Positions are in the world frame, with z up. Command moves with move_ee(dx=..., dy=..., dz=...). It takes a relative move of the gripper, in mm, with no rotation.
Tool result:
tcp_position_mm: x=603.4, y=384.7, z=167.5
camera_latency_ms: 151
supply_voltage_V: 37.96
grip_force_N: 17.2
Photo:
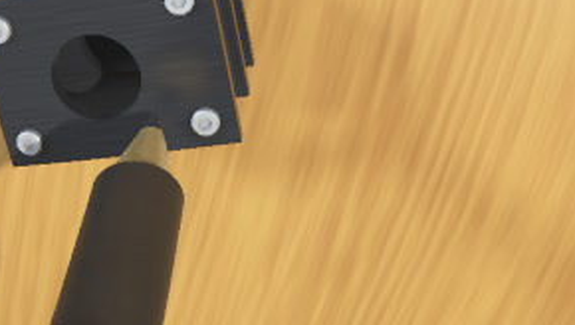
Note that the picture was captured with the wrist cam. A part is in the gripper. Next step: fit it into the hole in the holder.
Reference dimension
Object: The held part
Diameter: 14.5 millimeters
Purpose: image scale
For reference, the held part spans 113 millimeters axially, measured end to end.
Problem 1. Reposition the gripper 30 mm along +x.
move_ee(dx=30.0, dy=0.0, dz=0.0)

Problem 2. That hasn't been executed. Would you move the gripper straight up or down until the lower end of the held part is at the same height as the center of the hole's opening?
move_ee(dx=0.0, dy=0.0, dz=-3.6)
